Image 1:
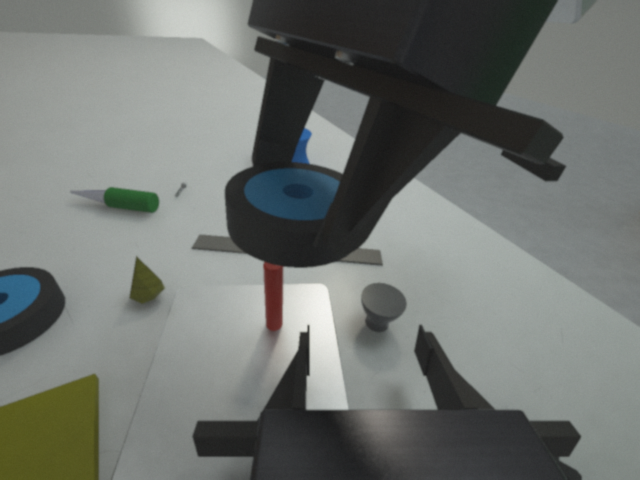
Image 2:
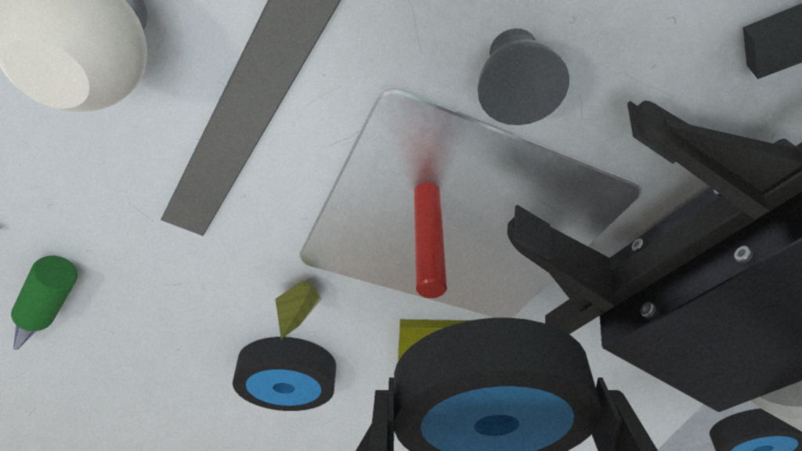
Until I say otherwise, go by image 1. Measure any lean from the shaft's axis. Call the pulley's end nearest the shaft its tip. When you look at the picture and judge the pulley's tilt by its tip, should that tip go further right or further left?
The tip should go further right.

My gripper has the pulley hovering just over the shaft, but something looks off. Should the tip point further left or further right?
Further right.

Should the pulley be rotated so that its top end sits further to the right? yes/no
no

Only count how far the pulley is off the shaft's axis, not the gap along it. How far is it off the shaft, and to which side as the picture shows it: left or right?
9.0 mm to the right

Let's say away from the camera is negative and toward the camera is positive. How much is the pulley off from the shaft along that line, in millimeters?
+11.2 mm

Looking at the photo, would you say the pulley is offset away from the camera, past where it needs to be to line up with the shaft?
No

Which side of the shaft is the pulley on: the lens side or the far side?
the lens side
